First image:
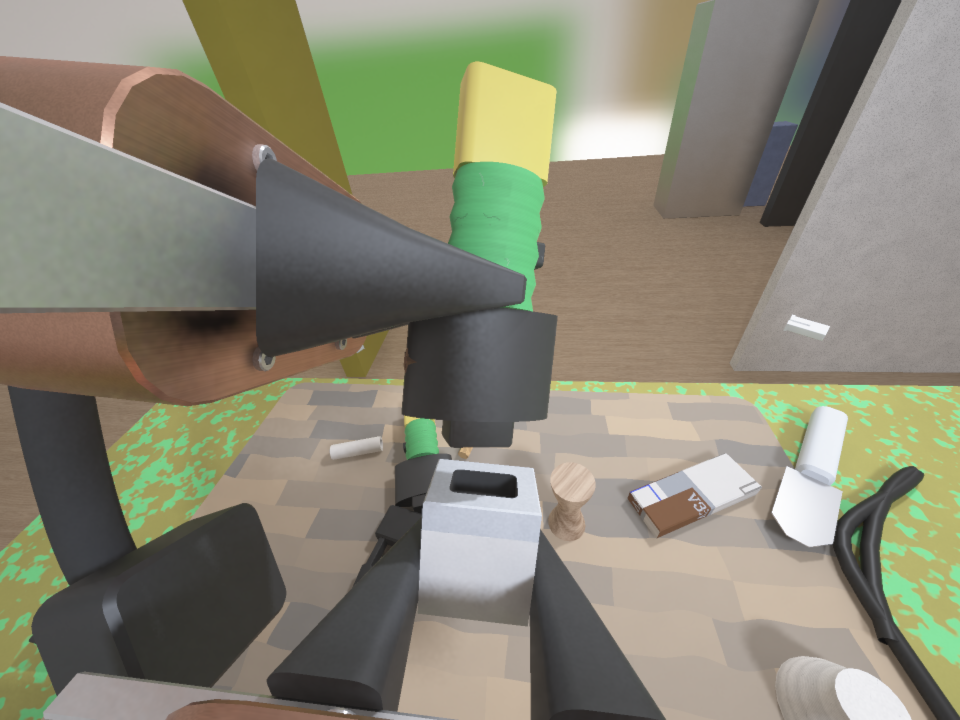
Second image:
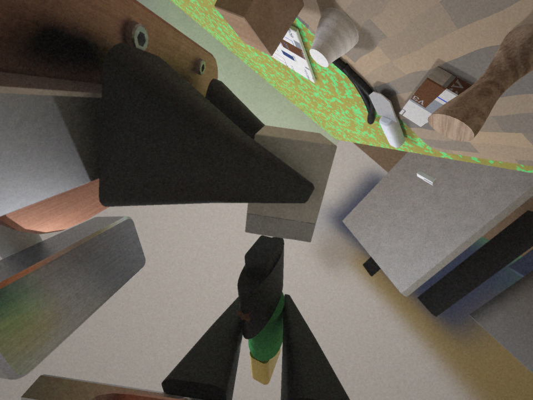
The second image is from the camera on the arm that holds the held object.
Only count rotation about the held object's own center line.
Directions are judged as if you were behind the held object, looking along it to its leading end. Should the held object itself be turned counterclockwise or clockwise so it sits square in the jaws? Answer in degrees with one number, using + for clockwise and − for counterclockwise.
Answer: 20
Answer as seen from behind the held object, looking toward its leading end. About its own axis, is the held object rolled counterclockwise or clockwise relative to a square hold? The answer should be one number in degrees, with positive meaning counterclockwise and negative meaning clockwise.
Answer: 20
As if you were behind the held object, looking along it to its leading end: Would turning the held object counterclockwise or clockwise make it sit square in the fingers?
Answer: clockwise
